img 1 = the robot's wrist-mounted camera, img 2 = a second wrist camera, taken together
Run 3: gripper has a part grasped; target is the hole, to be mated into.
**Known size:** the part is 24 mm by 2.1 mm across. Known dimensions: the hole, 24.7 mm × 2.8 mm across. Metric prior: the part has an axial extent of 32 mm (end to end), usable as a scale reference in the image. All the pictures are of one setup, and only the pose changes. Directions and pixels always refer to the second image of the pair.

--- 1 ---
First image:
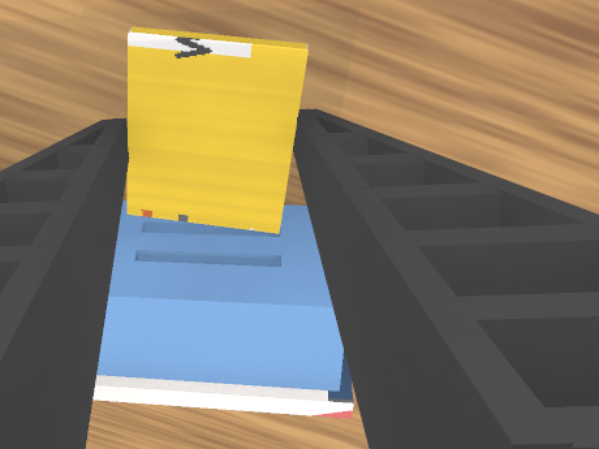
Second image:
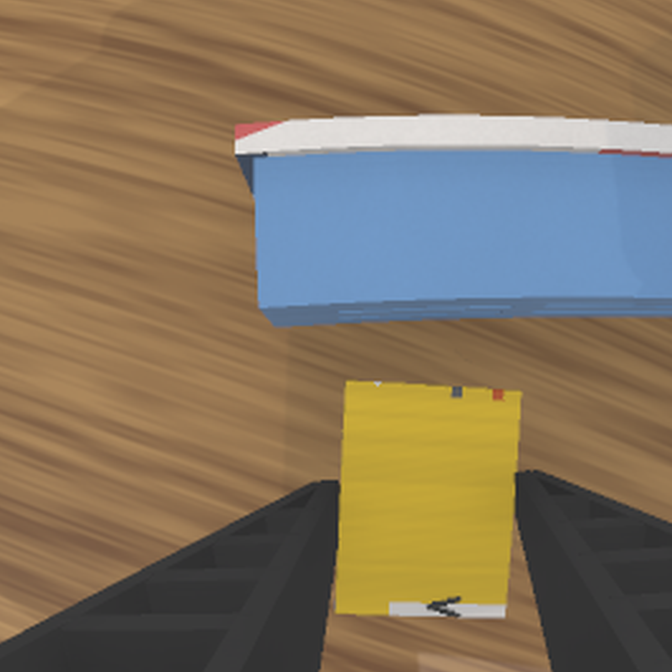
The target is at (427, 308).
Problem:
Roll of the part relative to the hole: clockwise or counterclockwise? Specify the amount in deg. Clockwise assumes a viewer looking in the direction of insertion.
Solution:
1.5° clockwise
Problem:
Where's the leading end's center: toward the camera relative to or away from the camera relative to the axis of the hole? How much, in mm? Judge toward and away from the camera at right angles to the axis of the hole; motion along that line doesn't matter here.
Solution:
3.0 mm toward
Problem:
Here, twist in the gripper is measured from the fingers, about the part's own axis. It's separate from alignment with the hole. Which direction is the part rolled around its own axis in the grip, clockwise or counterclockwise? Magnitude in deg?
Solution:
7.5° clockwise
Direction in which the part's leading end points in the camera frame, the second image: [0.05, -0.99, -0.12]

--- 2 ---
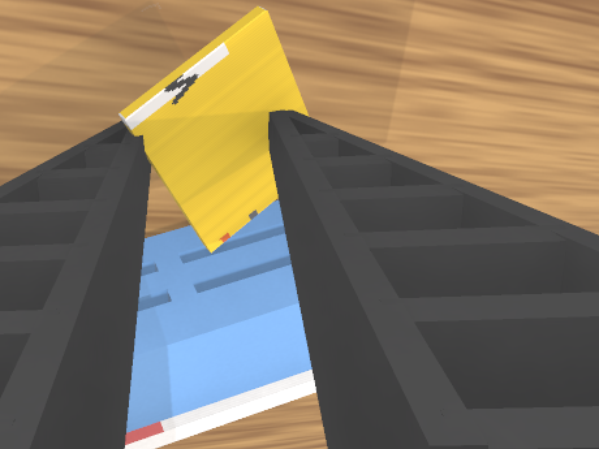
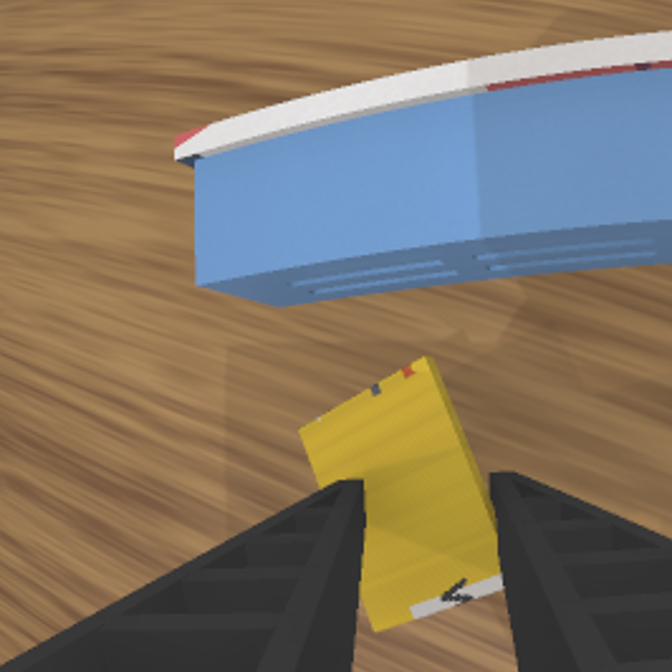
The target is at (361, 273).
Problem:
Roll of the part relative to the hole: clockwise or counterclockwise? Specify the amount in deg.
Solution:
11.9° counterclockwise
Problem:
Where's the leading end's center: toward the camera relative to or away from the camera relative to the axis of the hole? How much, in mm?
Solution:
2.5 mm toward
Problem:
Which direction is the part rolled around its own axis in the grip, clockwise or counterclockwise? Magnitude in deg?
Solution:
32.8° counterclockwise
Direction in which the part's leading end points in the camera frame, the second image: [-0.35, -0.93, 0.12]

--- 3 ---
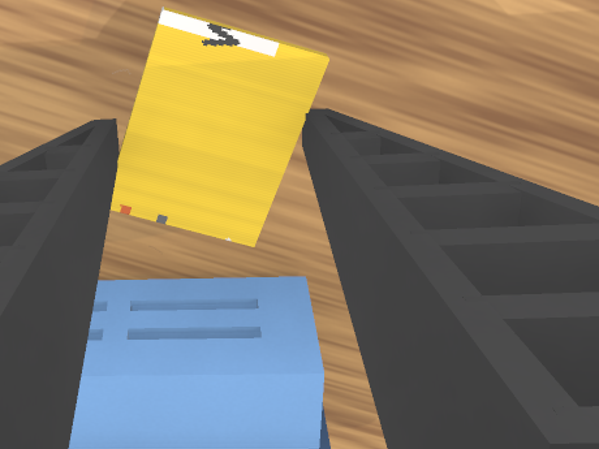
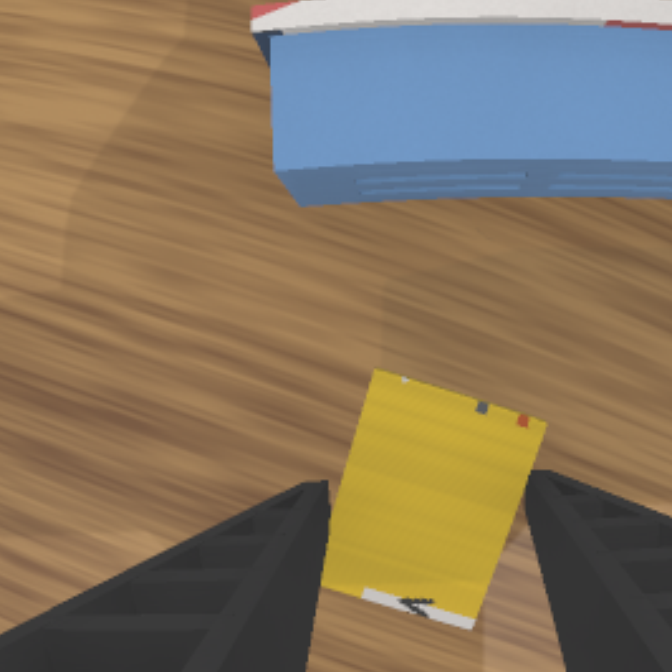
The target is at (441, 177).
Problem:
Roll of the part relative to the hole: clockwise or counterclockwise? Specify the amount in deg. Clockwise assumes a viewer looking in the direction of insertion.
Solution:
0.6° counterclockwise
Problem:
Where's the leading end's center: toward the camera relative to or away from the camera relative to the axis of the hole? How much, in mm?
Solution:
7.7 mm toward
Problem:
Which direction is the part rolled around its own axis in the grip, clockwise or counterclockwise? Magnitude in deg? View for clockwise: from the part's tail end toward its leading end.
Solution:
1.3° counterclockwise
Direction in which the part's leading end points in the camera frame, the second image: [0.28, -0.91, -0.30]

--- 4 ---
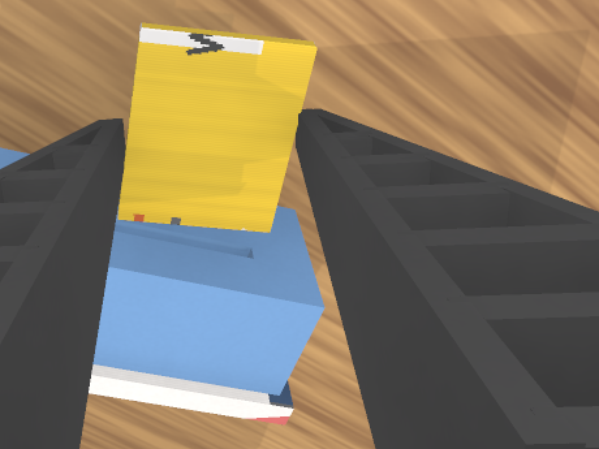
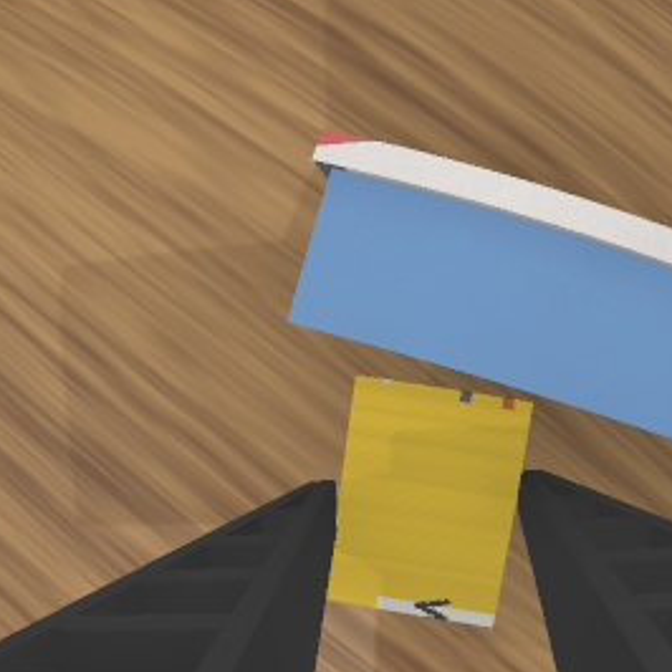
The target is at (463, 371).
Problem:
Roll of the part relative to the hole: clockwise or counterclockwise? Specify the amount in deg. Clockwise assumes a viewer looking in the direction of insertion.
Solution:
0.1° counterclockwise
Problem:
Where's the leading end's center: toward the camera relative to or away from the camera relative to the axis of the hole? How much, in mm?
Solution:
0.9 mm away
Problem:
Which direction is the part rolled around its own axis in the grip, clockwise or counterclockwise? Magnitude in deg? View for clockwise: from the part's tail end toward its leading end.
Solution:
3.4° counterclockwise
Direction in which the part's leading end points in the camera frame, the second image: [0.14, -0.97, -0.18]

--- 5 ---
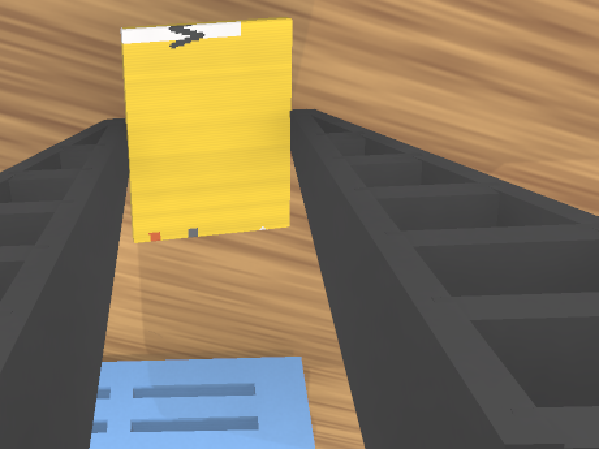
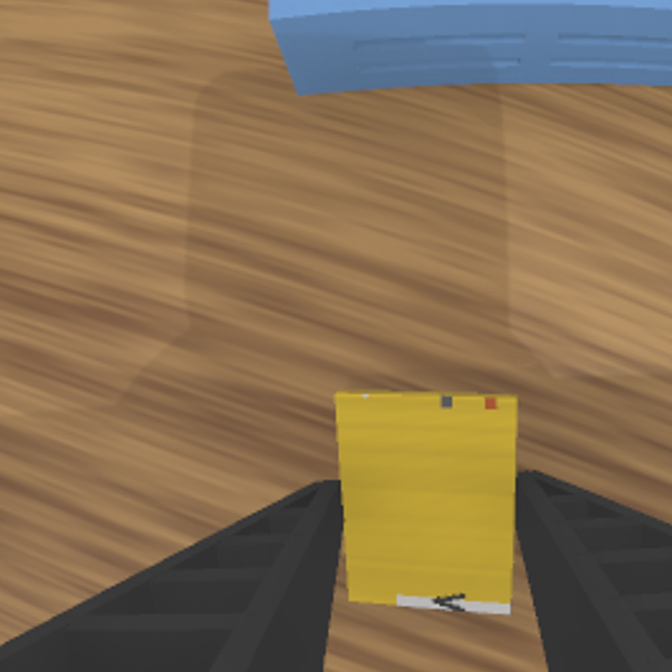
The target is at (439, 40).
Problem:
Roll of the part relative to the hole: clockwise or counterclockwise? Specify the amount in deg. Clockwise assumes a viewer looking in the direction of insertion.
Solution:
11.5° counterclockwise
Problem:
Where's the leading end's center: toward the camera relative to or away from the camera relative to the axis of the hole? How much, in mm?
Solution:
0.3 mm away
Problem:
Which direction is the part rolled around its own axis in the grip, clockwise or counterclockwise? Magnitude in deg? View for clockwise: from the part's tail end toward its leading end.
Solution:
11.7° counterclockwise
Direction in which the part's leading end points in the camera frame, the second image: [-0.05, -0.92, -0.39]
